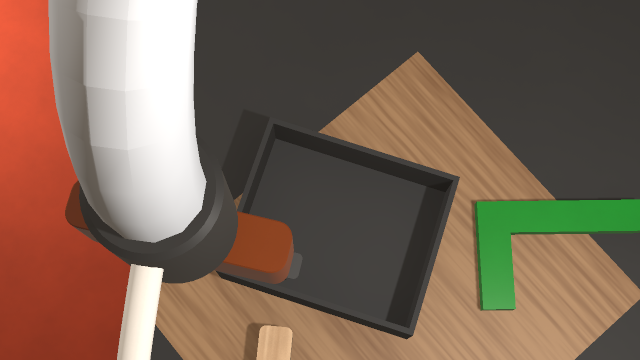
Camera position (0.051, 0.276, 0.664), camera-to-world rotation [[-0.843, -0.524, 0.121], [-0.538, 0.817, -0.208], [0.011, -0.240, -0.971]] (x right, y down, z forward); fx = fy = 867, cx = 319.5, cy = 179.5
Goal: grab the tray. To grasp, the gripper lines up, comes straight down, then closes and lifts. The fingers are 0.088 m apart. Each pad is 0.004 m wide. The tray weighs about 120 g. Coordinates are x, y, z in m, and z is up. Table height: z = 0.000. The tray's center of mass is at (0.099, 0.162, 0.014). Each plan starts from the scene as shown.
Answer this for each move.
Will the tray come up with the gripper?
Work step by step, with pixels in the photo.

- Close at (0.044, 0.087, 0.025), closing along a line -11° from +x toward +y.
Open fingertips: (409, 145) and (496, 222)
Their height above the table: 0.025 m
Way in: clear.
The fingers overlap it by 0.017 m from their tips.
They meet a corner or a slope.
That's too steep for friction to hold.
Answer: No

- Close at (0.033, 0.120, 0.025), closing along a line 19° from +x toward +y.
Open fingertips: (385, 213) and (500, 241)
Their height above the table: 0.025 m
Way in: clear.
The fingers overlap it by 0.017 m from their tips.
Width at the pads: 0.003 m
Once gripped, the pads press on it head-on.
Weight: about 120 g
Center of mass: (338, 230), 0.076 m horizontally from the middle of where it's gripped
The pads can hold that.
Answer: Yes

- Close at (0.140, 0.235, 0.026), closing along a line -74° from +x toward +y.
Open fingertips: (220, 337) and (257, 223)
Their height above the table: 0.026 m
Way in: clear.
The fingers overlap it by 0.016 m from their tips.
Width at the pads: 0.003 m
Once gripped, the pads press on it head-on.
Weight: about 120 g
Center of mass: (338, 230), 0.083 m horizontally from the middle of where it's gripped
The pads can hold that.
Answer: Yes

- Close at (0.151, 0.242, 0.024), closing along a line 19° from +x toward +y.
Open fingertips: (163, 265) and (279, 293)
Their height above the table: 0.024 m
Way in: a finger hits the tray at (284, 290).
Answer: No

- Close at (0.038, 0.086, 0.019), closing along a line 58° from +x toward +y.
Open fingertips: (406, 213) and (508, 164)
Their height above the table: 0.019 m
Way in: clear.
The fingers overlap it by 0.024 m from their tips.
Width at the pads: 0.009 m
Once gripped, the pads press on it about 20° from head-on.
Weight: about 120 g
Center of mass: (338, 230), 0.091 m horizontally from the middle of where it's gripped
The pads can hold that.
Answer: Yes

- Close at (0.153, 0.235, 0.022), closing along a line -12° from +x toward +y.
Open fingertips: (184, 229) and (266, 312)
Their height above the table: 0.022 m
Way in: clear.
The fingers overlap it by 0.020 m from their tips.
They meet a corner or a slope.
That's too steep for friction to hold.
Answer: No

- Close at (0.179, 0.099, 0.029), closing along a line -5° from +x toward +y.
Open fingertips: (249, 69) and (339, 136)
Their height above the table: 0.029 m
Way in: a finger hits the tray at (345, 140).
Answer: No

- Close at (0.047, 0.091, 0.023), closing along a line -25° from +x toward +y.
Open fingertips: (413, 140) and (479, 234)
Their height above the table: 0.023 m
Way in: clear.
The fingers overlap it by 0.020 m from their tips.
They meet a corner or a slope.
That's too steep for friction to hold.
Answer: No
